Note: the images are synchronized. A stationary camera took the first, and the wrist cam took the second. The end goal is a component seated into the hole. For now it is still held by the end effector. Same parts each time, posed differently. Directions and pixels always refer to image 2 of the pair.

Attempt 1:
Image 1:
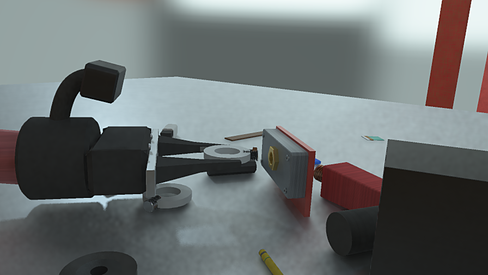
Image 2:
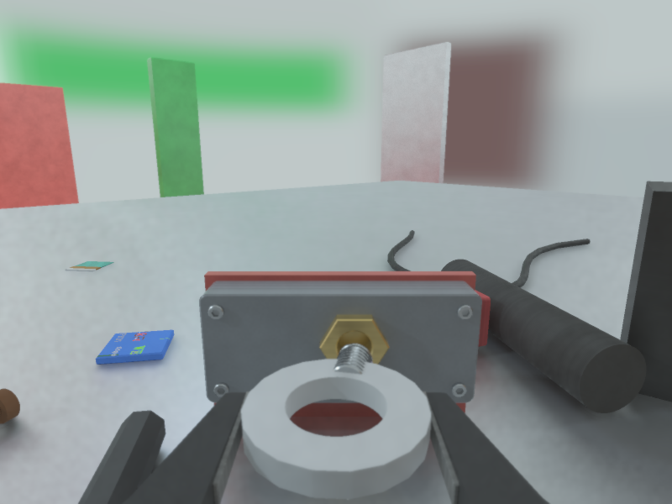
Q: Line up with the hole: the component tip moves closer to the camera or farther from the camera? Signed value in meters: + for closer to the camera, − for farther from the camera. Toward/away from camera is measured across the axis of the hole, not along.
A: -0.002
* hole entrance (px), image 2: (354, 348)
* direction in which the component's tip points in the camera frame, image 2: [0.21, -0.23, 0.95]

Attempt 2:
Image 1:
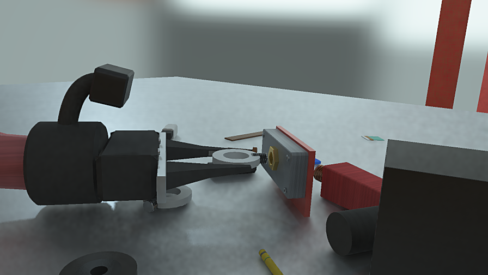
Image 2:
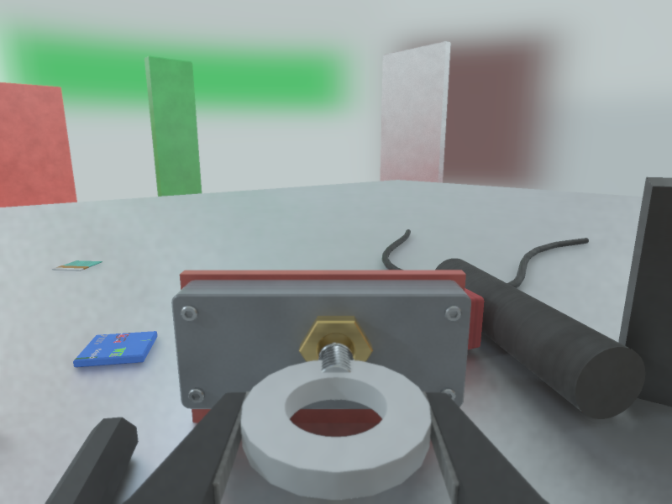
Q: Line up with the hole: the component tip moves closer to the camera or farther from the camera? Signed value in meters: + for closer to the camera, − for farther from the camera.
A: 0.000
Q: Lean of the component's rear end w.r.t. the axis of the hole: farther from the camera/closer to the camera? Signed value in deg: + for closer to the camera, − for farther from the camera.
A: 0
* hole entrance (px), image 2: (335, 351)
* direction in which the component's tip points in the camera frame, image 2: [0.00, -0.23, 0.97]
